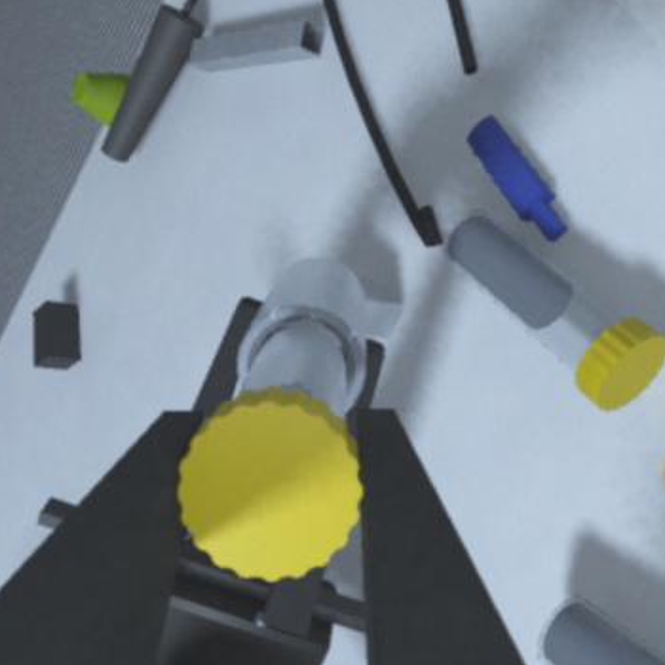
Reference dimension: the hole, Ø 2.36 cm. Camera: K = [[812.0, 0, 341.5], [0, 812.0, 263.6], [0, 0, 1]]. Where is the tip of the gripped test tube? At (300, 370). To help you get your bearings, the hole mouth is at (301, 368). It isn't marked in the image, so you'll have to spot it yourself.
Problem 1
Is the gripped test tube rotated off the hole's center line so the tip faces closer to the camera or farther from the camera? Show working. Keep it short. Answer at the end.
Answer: Tip at (300, 370)
50 mm back along its center line: (285, 430)
If it were straight, that would be at (280, 450)
The difference has a component of 20.3 px closer to the camera
At about 4.91 px/mm, that's 20.3 / 4.91 = 4.1 mm
Its tail end leans asin(4.1 / 50) = 5° that way, so its tip points farther from the camera
Answer: Farther
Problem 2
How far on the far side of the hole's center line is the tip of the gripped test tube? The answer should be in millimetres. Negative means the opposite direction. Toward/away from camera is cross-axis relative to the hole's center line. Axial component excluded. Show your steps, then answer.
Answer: Tip at (300, 370), hole at (301, 368)
Gap along the axis ≈ 0.9 mm
Pushed straight in, it lands at (301, 369)
Its miss has a component of 1.0 px farther from the camera
Scale that way ≈ 3.78 px/mm
Offset = 1.0 / 3.78 = 0.3 mm
Answer: 0.3
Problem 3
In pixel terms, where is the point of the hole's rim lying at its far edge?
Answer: (290, 410)
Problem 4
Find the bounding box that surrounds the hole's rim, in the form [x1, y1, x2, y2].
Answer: [255, 323, 347, 412]
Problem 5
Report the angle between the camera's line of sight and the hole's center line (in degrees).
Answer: 18°
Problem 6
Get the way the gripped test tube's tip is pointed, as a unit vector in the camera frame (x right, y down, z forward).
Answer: [0.01, -0.10, 0.99]
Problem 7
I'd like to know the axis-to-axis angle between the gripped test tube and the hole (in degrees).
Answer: 5°
